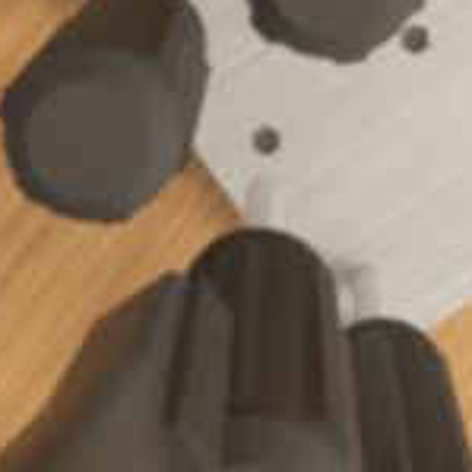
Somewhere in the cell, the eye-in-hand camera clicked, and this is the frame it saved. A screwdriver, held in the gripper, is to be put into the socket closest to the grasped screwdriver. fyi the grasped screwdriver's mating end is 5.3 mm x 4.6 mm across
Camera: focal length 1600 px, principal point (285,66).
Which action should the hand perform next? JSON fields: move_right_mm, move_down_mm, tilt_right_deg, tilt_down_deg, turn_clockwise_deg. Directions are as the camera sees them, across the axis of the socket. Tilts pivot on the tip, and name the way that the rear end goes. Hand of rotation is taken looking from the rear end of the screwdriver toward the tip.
{"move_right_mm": 0.0, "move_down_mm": 0.0, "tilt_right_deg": 0, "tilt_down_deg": 0, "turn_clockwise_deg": 0}
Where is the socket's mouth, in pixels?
(266,140)
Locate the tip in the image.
(263,188)
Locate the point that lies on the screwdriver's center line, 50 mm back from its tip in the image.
(258,297)
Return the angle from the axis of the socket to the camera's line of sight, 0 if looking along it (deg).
13 degrees
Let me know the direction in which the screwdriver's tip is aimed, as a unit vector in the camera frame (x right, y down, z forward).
[0.00, -0.18, 0.98]
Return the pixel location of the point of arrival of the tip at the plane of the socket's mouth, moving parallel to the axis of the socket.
(266,140)
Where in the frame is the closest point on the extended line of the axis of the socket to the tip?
(263,189)
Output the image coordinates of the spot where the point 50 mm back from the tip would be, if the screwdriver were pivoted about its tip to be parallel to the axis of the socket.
(258,297)
